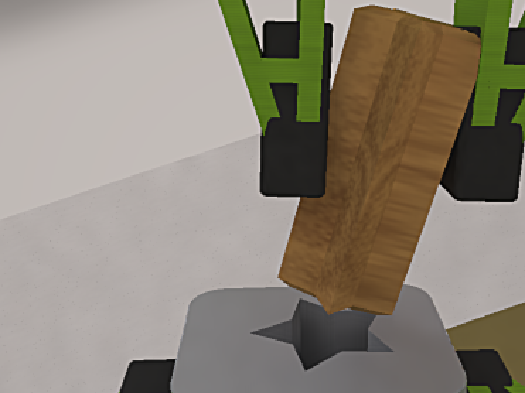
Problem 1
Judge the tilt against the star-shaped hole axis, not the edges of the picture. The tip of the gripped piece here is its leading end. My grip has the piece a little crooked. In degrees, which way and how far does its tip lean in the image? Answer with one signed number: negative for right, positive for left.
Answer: 16°
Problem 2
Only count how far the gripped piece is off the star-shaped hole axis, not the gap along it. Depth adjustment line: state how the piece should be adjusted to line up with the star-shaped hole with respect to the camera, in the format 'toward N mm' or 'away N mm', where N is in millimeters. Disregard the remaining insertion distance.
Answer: toward 2 mm
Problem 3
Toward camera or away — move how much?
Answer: 2 mm toward the camera.
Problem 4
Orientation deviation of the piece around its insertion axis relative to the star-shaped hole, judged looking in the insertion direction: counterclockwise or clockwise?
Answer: counterclockwise
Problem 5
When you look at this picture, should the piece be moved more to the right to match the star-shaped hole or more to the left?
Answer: left
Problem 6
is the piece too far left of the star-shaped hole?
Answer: no
